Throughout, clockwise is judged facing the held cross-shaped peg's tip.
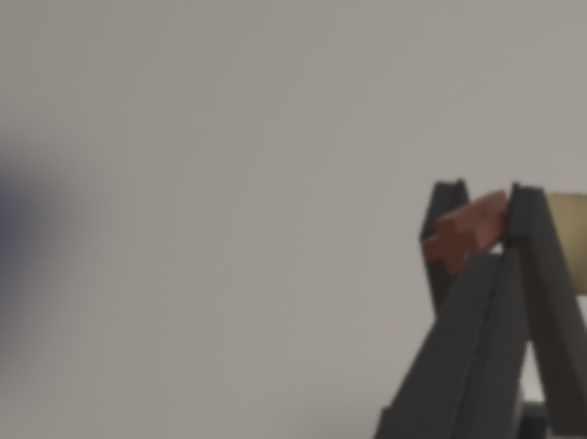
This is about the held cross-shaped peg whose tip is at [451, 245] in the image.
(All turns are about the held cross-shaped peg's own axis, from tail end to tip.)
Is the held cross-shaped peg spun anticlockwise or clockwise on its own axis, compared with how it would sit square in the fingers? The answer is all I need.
Anticlockwise
